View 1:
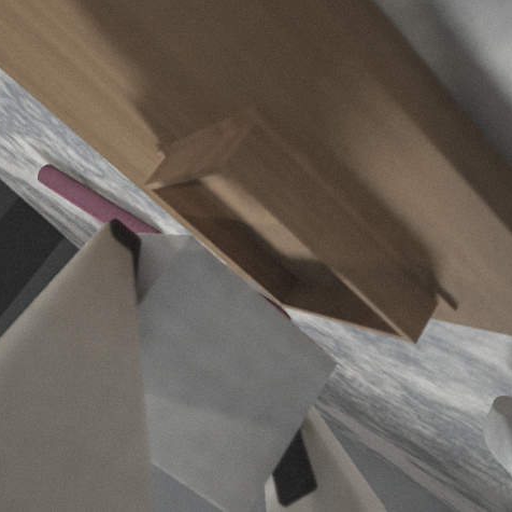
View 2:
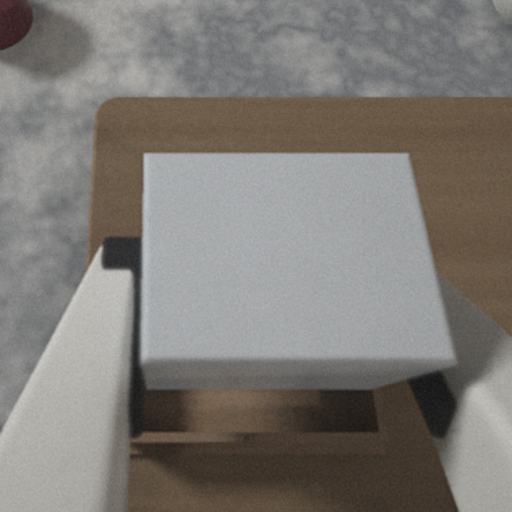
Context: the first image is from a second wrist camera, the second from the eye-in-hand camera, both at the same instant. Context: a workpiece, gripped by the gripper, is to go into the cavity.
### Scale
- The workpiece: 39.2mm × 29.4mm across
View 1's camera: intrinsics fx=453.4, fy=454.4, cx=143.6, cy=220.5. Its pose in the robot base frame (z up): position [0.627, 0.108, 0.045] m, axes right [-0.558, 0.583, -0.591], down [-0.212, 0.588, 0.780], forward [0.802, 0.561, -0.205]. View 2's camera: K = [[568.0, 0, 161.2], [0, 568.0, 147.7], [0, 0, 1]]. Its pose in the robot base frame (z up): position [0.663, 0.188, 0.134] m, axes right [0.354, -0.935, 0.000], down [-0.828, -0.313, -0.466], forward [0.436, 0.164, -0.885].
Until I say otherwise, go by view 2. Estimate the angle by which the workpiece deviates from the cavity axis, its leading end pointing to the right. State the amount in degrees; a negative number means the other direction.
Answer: 0
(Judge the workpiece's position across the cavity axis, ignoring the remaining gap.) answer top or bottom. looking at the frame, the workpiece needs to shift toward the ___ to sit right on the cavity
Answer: bottom
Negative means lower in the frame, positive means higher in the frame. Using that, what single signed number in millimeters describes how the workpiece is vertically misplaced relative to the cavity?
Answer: +3 mm
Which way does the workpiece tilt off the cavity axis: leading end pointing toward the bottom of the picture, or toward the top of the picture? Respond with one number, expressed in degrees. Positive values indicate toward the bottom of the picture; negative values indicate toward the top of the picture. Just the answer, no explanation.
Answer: 0
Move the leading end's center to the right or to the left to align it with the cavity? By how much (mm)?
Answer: 0 mm
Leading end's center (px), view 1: x=229, y=289
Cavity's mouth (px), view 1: x=261, y=254
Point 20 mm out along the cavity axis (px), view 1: x=206, y=334
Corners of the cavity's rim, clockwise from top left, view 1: x=150, y=189, x=226, y=172, x=403, y=337, x=282, y=304
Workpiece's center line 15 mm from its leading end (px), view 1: x=188, y=349
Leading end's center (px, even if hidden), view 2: x=252, y=304
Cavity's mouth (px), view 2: x=247, y=330
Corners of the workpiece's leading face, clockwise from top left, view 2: x=152, y=233, x=342, y=233, x=366, y=385, x=150, y=385
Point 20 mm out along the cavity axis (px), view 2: x=263, y=309
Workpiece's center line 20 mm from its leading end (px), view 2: x=270, y=275
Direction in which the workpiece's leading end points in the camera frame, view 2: [0.00, 0.47, 0.88]
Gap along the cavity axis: 10 mm
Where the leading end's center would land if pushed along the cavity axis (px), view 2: x=245, y=315
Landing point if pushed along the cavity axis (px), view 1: x=253, y=253
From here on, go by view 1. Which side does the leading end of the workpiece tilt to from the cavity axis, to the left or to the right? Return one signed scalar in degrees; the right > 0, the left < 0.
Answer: 0
